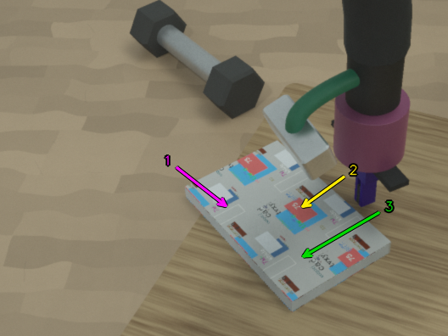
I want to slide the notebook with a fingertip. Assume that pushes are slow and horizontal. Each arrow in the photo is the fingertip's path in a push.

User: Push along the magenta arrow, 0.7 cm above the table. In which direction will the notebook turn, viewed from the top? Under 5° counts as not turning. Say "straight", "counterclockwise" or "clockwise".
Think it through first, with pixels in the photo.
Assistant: The push goes from (177, 167) to (225, 205).
In the photo, it goes mostly right.
The center of mass is at (283, 218).
The push's line passes below the center of mass.
Pushing right, below the center of mass, turns it counterclockwise.
Answer: counterclockwise
